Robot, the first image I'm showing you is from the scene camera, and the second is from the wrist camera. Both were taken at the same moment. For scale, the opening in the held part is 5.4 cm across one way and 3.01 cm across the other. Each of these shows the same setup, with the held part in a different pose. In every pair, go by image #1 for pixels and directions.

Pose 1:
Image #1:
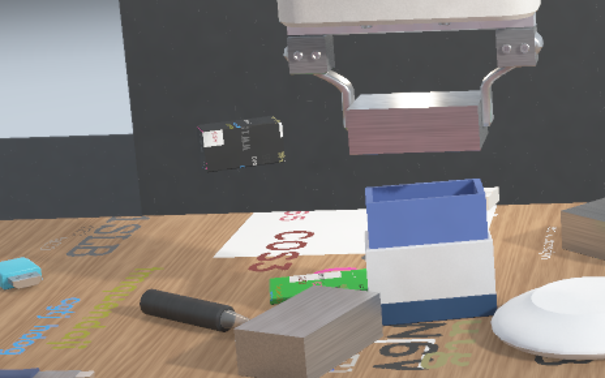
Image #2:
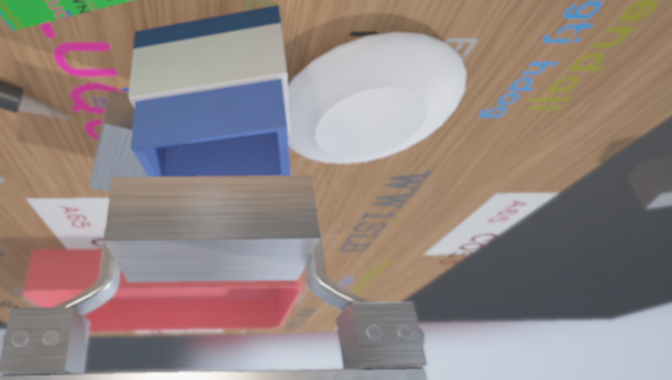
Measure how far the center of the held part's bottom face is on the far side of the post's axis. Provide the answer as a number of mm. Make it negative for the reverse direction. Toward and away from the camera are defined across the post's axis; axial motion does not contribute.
6
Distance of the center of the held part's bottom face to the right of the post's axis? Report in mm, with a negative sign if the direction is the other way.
0
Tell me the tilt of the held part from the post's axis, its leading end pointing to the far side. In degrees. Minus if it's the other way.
0.0
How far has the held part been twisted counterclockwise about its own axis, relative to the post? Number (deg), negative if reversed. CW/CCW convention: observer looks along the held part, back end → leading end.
-11.3
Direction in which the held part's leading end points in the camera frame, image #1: [0.04, 0.98, 0.21]

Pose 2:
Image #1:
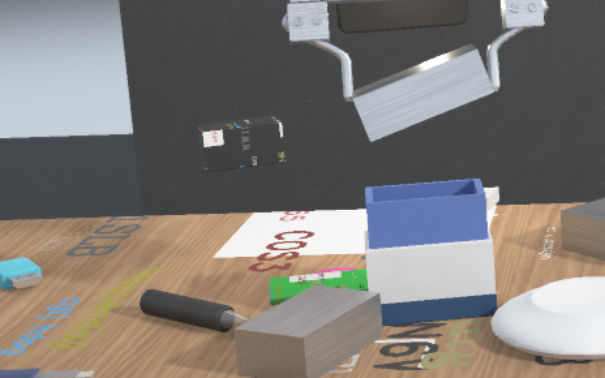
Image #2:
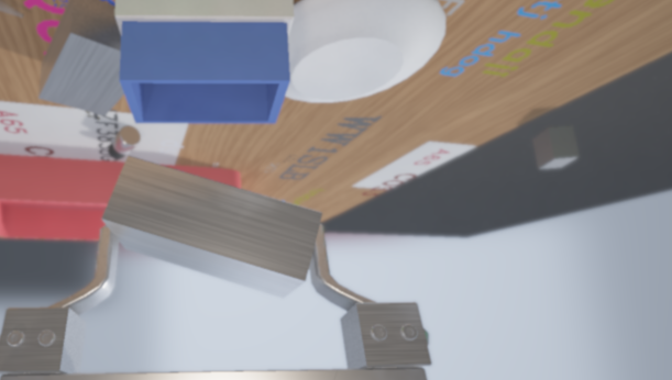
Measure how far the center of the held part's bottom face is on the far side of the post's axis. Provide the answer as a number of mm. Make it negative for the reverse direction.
0
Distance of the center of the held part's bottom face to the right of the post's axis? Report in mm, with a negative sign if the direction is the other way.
5
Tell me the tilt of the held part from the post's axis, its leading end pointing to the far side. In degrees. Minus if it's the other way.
-4.1
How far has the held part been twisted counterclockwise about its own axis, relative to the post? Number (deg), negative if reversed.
0.8
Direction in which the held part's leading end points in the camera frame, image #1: [0.36, 0.92, 0.17]
